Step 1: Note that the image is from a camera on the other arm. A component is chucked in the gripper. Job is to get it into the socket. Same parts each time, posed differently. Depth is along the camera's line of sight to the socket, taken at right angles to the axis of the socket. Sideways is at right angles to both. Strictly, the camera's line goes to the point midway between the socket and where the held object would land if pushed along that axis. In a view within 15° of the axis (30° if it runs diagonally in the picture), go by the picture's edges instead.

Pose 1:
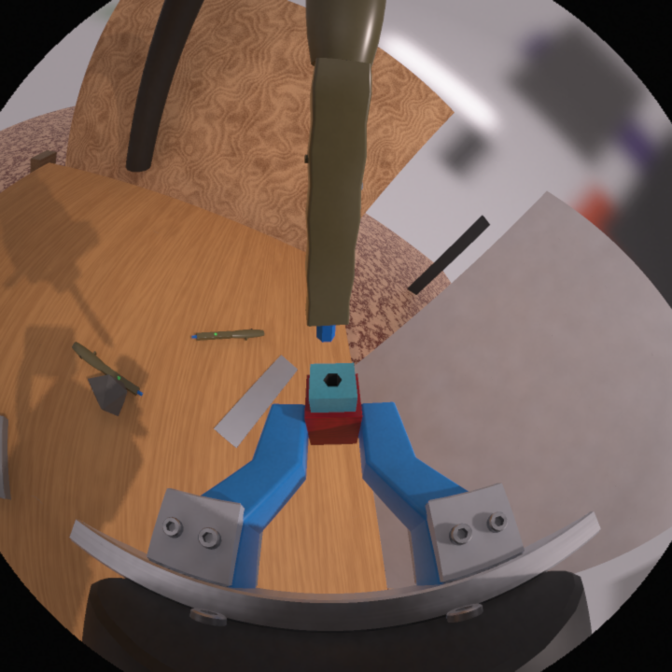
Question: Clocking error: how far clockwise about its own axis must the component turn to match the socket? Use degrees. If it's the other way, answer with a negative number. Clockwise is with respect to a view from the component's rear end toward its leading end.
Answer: 6.8

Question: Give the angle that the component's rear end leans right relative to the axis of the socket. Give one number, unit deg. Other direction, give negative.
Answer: 3.6

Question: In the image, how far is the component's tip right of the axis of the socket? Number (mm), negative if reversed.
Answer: -1.3

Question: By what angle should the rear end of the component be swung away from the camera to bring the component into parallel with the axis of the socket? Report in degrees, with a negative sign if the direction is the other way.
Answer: -2.8
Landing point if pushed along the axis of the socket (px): (326, 369)
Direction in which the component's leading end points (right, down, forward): [-0.05, 0.77, 0.64]

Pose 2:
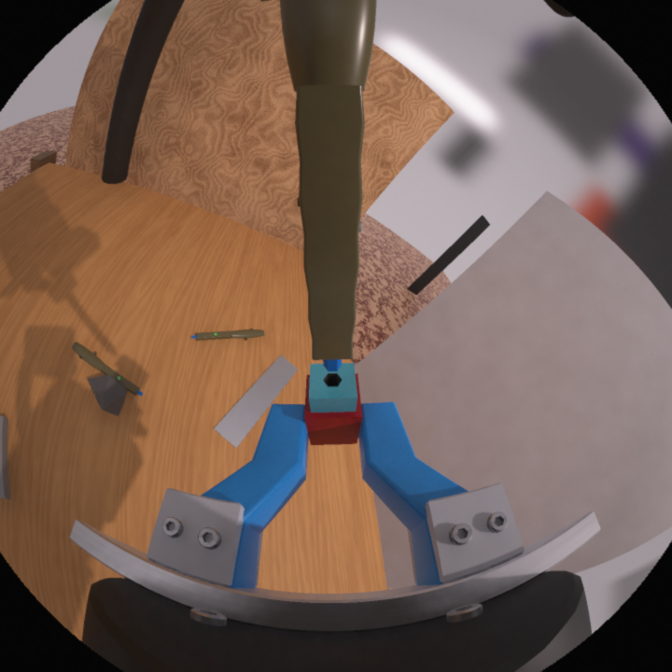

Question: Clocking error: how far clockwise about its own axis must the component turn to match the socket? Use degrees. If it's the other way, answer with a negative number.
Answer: 0.0

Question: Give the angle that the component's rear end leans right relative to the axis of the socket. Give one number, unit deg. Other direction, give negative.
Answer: 0.0

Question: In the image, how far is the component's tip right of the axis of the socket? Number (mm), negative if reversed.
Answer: 0.0

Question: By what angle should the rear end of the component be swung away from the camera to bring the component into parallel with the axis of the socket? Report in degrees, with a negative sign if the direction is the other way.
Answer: 0.0
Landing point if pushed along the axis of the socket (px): (332, 380)
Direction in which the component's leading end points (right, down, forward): [0.01, 0.73, 0.68]

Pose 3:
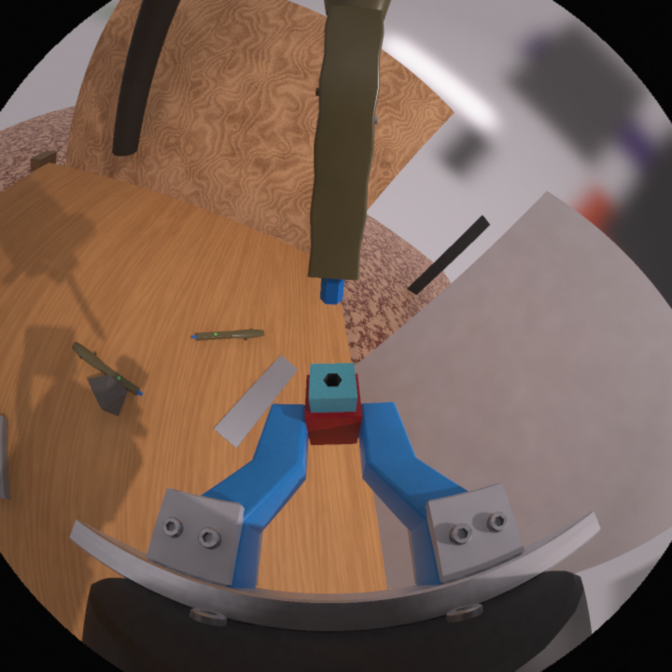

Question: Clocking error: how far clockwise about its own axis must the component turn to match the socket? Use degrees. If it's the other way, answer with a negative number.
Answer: -2.4

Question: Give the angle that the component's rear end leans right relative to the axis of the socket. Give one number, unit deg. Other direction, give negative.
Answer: 4.6

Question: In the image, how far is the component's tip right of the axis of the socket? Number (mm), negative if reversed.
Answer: -0.1

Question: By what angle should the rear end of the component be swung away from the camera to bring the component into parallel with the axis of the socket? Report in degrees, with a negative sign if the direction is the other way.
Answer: -6.4
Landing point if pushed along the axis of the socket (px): (332, 376)
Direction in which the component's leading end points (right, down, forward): [-0.07, 0.80, 0.59]

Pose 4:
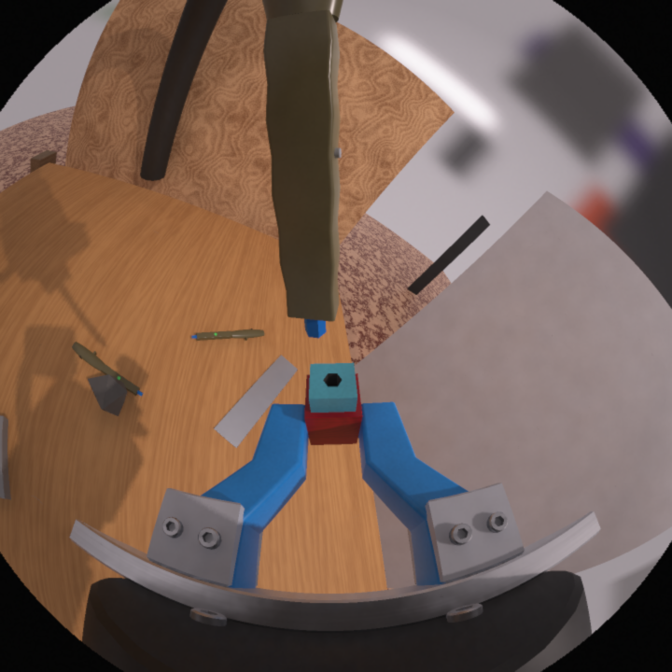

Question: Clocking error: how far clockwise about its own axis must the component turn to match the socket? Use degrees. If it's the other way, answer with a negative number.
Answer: -11.0

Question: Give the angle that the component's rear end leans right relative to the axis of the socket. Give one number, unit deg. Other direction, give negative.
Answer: 0.0

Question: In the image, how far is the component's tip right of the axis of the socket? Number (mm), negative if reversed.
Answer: -3.0

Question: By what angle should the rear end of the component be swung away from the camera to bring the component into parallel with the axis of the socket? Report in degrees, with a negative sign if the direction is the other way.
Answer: 0.0
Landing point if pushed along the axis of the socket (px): (319, 382)
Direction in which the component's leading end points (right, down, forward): [0.01, 0.73, 0.68]

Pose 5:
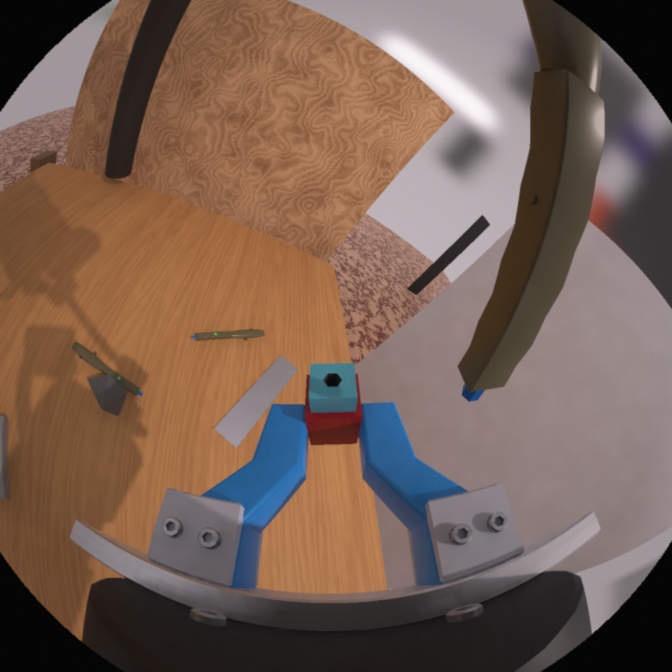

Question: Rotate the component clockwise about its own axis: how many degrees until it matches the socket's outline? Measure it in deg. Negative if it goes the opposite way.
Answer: 0.0

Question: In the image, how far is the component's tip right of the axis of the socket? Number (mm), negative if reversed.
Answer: 27.9

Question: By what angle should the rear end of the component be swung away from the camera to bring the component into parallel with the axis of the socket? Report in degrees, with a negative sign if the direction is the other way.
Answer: -1.1
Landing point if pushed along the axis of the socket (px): (449, 422)
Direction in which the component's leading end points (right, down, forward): [0.01, 0.75, 0.66]

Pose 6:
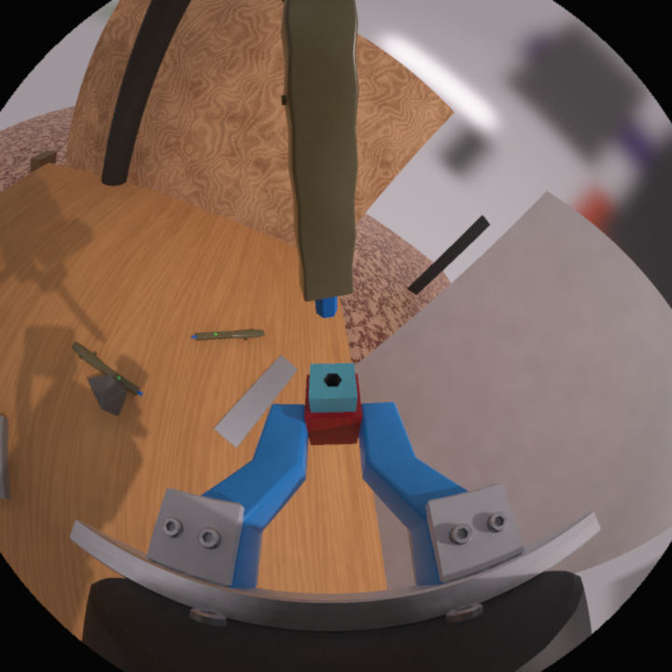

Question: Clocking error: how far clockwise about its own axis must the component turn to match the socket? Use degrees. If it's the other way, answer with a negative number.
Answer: 13.5

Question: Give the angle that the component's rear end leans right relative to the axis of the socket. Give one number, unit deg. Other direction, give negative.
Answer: -0.5

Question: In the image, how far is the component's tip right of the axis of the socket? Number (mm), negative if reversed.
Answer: -0.9

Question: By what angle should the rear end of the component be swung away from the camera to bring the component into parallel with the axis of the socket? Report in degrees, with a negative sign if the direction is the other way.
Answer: 2.9
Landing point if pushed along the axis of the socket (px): (328, 377)
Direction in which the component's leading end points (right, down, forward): [0.01, 0.70, 0.71]

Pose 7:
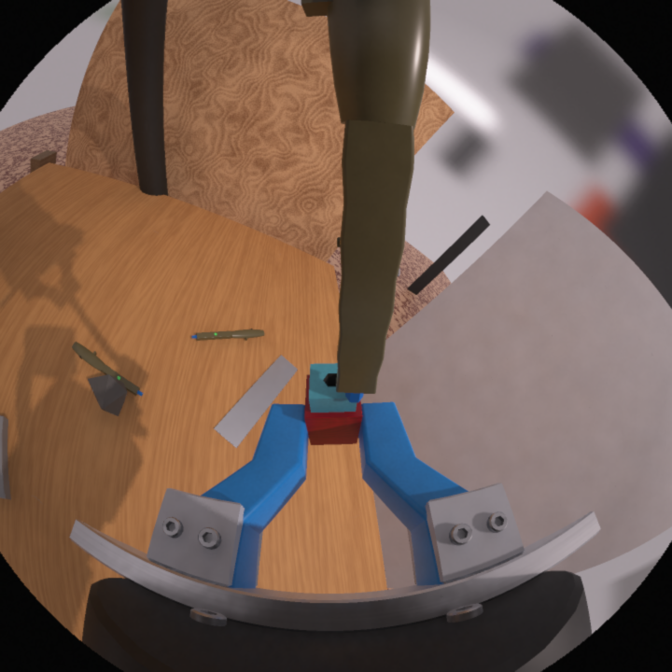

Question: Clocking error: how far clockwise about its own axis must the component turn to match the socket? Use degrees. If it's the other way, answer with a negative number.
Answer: -5.5

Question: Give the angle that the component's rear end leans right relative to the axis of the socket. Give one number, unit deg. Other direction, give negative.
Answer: 0.8

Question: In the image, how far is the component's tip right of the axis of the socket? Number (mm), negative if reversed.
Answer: 5.0

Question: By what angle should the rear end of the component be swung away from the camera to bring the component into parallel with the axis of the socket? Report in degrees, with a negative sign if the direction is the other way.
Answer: -2.4
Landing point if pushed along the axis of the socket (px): (354, 397)
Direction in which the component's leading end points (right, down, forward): [-0.01, 0.76, 0.65]

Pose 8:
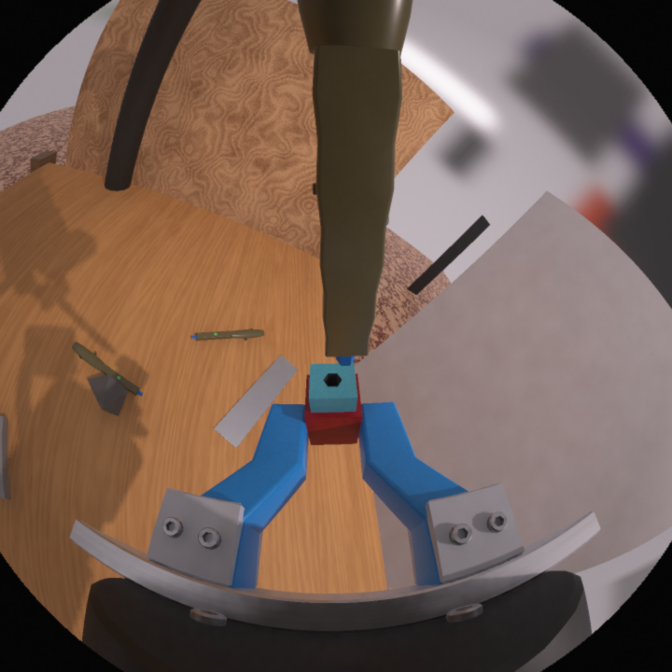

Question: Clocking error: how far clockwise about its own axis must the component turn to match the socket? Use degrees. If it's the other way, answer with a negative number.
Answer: 0.0

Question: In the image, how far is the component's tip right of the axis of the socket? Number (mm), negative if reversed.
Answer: 2.6

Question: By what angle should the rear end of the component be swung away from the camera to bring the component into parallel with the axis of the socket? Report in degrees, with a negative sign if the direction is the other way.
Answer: 8.1
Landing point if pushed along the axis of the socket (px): (344, 382)
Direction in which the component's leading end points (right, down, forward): [0.01, 0.63, 0.78]
